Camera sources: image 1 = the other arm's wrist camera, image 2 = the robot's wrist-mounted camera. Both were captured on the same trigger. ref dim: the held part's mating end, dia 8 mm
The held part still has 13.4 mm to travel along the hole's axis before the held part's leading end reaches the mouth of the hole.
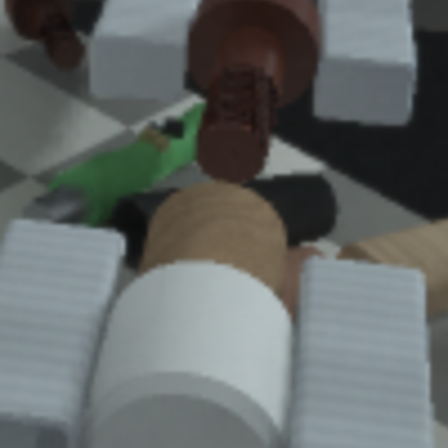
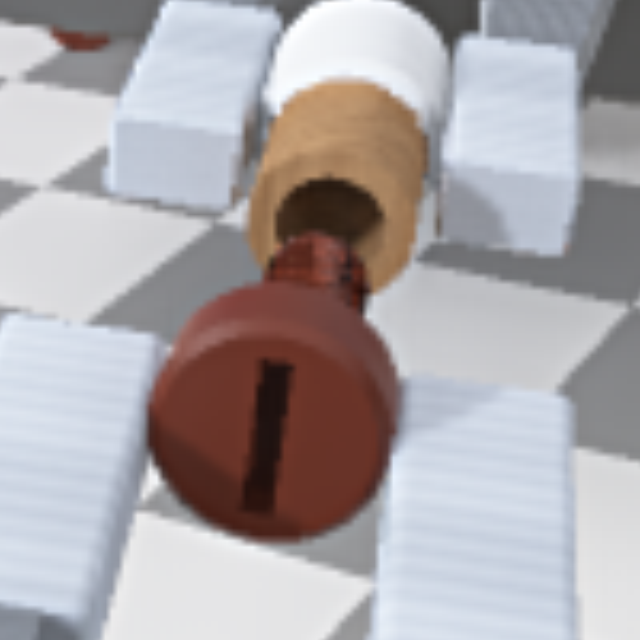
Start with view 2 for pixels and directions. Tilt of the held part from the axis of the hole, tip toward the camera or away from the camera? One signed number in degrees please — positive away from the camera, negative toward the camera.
6
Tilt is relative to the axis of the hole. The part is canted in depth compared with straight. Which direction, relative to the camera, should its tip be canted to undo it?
Toward the camera
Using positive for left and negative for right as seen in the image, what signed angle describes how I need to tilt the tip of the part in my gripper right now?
2°
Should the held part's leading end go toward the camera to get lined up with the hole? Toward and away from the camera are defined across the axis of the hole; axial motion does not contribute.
no
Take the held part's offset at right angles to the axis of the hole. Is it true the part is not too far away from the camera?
Yes
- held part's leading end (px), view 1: (230, 155)
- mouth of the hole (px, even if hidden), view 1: (217, 241)
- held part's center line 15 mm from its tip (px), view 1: (246, 79)
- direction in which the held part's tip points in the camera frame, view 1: [-0.17, 0.61, -0.77]
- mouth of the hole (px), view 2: (330, 228)
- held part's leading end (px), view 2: (317, 283)
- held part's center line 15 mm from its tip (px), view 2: (291, 363)
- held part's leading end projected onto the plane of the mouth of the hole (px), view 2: (333, 204)
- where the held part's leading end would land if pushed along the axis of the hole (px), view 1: (218, 223)
